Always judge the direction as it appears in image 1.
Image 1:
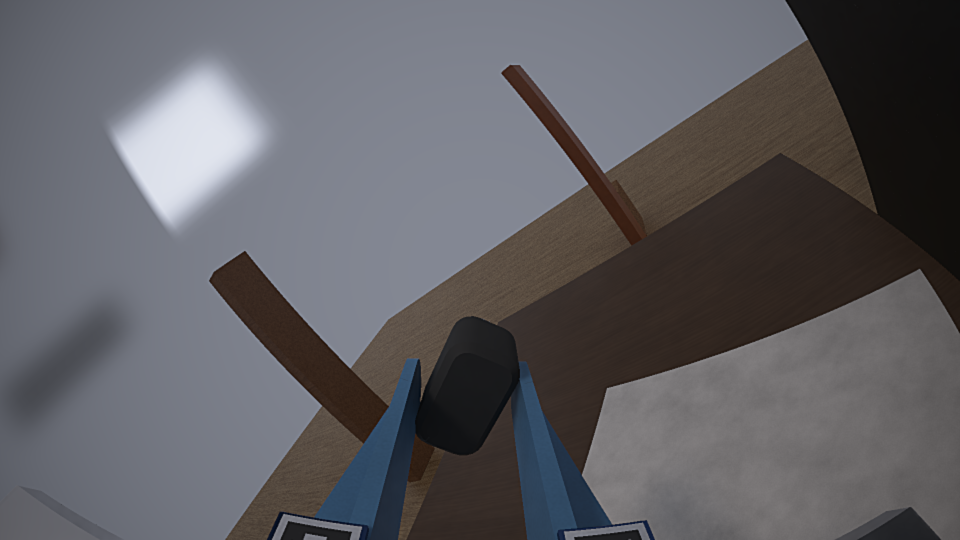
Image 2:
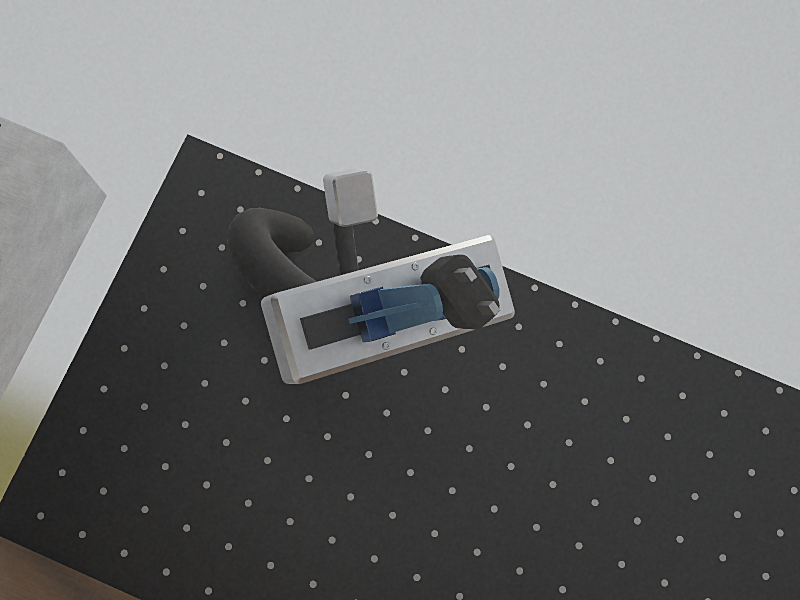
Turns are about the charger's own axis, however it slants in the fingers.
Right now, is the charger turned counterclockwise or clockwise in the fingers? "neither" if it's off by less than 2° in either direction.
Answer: Clockwise
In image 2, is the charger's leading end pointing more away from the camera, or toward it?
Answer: Toward
